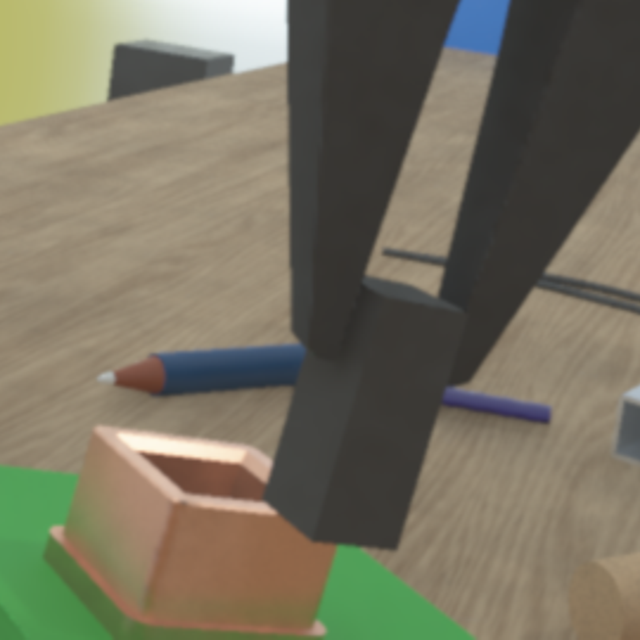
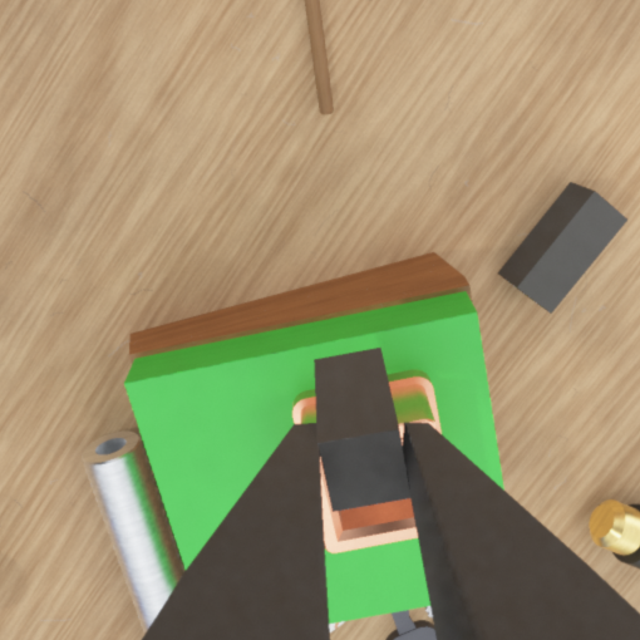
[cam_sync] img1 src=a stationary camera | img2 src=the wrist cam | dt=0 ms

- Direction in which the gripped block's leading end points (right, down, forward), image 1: [-0.28, 0.96, 0.02]
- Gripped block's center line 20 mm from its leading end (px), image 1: [367, 394]
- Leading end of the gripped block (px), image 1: [328, 525]

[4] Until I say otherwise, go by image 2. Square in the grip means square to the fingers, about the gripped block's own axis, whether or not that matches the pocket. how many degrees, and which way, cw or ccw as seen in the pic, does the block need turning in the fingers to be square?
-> 11° cw
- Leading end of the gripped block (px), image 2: [353, 382]
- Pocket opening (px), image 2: [379, 489]
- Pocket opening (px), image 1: [217, 470]

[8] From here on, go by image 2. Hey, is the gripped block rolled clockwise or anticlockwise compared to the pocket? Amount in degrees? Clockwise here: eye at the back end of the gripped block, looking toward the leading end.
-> Clockwise, 1°
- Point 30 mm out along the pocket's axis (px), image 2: [392, 572]

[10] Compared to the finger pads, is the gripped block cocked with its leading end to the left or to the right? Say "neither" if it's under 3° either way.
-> neither
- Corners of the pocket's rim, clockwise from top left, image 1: [129, 438], [242, 453], [309, 504], [189, 490]
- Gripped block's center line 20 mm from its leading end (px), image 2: [359, 427]

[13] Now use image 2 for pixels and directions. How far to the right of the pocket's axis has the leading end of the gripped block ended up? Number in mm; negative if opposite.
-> -2.3

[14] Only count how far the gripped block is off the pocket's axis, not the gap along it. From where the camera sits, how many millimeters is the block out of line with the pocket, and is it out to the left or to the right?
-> 2.3 mm, to the left

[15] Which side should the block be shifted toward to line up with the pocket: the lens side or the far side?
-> the far side

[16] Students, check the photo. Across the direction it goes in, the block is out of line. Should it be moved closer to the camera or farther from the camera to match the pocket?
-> Farther
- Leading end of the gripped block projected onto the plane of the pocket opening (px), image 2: [352, 374]
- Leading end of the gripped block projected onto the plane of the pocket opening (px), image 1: [320, 552]
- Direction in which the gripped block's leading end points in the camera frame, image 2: [-0.02, -0.35, 0.93]

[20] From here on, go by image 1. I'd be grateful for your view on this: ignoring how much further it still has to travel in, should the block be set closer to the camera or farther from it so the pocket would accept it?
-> farther

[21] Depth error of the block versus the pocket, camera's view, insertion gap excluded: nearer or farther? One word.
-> nearer
